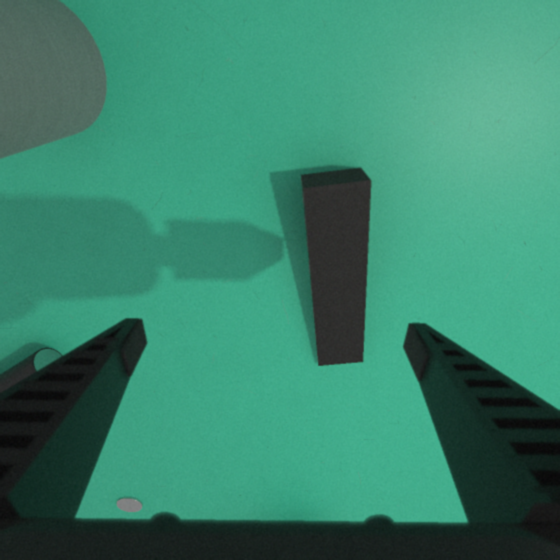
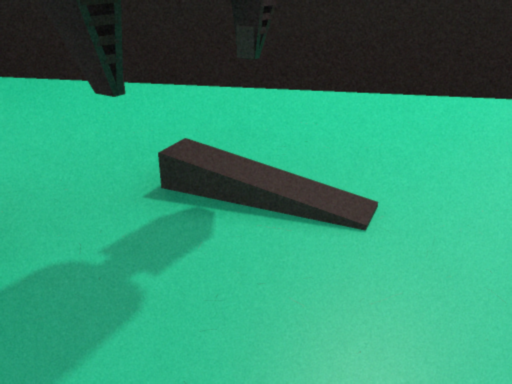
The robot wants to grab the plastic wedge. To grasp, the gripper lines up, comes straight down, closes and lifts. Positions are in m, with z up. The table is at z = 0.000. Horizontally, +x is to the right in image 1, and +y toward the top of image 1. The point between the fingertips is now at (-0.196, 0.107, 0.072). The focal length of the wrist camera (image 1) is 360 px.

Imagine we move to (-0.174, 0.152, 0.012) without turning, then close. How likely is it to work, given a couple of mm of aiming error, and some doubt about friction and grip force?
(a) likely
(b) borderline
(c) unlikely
c
